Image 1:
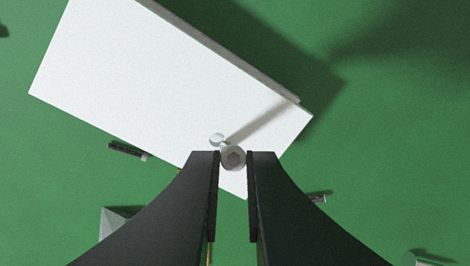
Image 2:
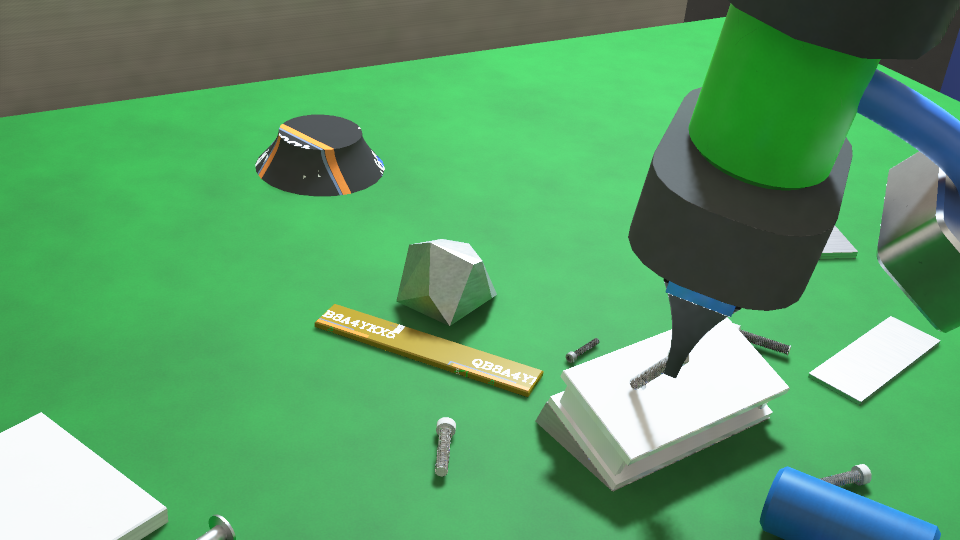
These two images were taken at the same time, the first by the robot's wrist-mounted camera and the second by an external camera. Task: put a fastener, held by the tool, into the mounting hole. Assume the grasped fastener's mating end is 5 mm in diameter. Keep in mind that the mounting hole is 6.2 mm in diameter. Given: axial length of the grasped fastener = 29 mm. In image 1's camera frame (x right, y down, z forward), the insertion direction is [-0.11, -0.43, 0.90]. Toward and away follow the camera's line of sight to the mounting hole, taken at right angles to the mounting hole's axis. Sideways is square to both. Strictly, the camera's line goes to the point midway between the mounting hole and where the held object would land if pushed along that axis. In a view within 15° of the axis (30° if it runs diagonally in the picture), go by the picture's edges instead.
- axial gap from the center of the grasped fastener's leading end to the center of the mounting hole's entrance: 2.0 mm

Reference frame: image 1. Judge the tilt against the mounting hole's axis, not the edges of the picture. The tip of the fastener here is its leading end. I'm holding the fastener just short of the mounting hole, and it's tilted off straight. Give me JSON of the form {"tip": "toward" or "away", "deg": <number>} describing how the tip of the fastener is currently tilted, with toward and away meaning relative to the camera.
{"tip": "away", "deg": 21}

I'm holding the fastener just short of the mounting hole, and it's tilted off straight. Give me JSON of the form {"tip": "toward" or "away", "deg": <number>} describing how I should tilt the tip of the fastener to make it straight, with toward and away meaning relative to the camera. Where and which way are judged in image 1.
{"tip": "toward", "deg": 21}
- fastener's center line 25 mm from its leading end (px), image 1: (232, 157)
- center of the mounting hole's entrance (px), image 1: (217, 139)
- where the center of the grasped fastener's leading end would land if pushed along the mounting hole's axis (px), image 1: (225, 144)

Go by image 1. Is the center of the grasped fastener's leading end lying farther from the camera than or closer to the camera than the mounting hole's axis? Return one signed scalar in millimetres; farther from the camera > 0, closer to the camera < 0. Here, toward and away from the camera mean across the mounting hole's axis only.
2.4

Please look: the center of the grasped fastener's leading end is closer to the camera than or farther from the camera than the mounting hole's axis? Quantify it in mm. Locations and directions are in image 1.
farther, 2.4 mm

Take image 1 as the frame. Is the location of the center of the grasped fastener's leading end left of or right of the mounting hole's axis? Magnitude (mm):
right, 2.8 mm

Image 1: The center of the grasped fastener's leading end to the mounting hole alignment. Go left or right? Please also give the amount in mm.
left, 2.8 mm
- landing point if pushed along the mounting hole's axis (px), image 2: (632, 387)
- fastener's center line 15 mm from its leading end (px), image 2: (658, 368)
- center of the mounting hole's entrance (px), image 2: (638, 384)
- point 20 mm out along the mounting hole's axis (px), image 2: (656, 352)
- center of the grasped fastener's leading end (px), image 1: (225, 146)
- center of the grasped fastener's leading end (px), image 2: (633, 384)
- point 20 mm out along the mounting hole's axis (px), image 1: (220, 168)

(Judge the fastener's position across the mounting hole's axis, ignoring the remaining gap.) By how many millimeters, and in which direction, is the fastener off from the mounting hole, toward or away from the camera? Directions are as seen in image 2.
3.2 mm toward the camera
